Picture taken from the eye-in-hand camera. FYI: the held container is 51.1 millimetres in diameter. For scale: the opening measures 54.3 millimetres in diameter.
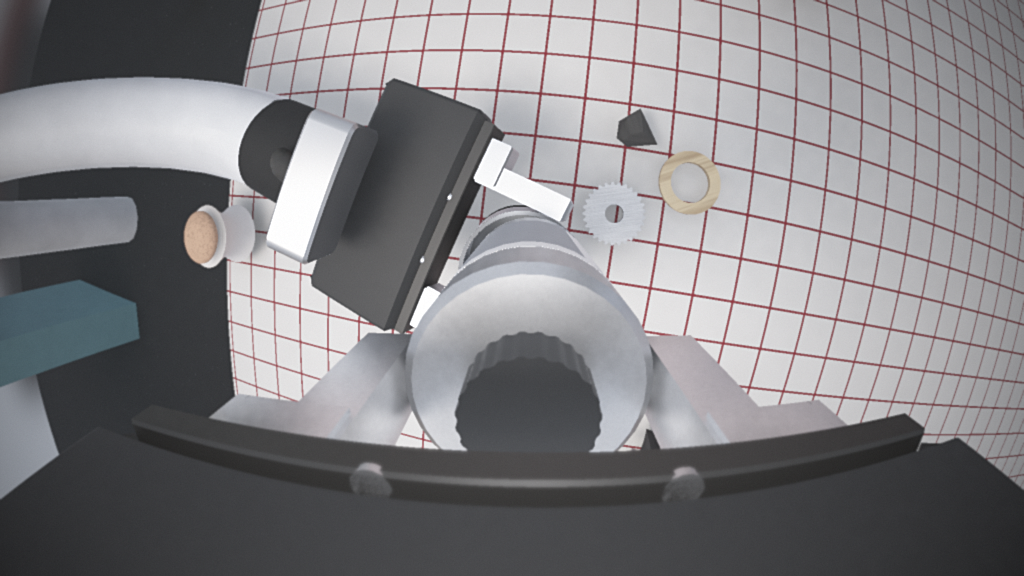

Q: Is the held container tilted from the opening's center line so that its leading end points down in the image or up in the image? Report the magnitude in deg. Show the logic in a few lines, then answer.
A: Leading end at (530, 275)
50 mm back along its center line: (529, 308)
If it were straight, that would be at (536, 308)
The difference has a component of 0.2 px down in the image
At about 2.98 px/mm, that's 0.2 / 2.98 = 0.1 mm
Its back end leans asin(0.1 / 50) = 0° that way
=> 0 degrees
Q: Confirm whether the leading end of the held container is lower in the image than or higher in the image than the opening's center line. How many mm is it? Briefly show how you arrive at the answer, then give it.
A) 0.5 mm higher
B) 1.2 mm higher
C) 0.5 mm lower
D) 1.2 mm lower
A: Leading end at (530, 275), opening at (521, 274)
Gap along the axis ≈ 8.1 mm
Pushed straight in, it lands at (529, 272)
Its miss has a component of 2.7 px up in the image
Scale that way ≈ 2.16 px/mm
Offset = 2.7 / 2.16 = 1.2 mm
=> B
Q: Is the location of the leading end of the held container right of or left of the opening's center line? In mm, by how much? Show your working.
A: Leading end at (530, 275), opening at (521, 274)
Gap along the axis ≈ 8.1 mm
Pushed straight in, it lands at (529, 272)
Its miss has a component of 7.8 px right
Scale that way ≈ 2.2 px/mm
Offset = 7.8 / 2.2 = 3.5 mm
=> right, 3.5 mm
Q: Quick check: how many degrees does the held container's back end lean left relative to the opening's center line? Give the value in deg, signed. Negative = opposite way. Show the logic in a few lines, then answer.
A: Leading end at (530, 275)
50 mm back along its center line: (529, 308)
If it were straight, that would be at (536, 308)
The difference has a component of 6.2 px left
At about 3.11 px/mm, that's 6.2 / 3.11 = 2.0 mm
Its back end leans asin(2.0 / 50) = 2° that way, so its leading end points right
=> 2
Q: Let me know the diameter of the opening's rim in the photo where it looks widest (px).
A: 119 px
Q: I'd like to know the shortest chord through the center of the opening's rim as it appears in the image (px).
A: 115 px
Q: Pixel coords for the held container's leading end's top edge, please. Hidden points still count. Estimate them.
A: (530, 221)
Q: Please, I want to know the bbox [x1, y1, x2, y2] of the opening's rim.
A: [462, 214, 580, 330]
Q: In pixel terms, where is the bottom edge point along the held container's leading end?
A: (529, 326)
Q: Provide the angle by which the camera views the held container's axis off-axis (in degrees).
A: 12 degrees
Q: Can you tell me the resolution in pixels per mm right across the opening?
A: 2.2
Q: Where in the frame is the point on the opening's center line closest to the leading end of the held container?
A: (521, 278)
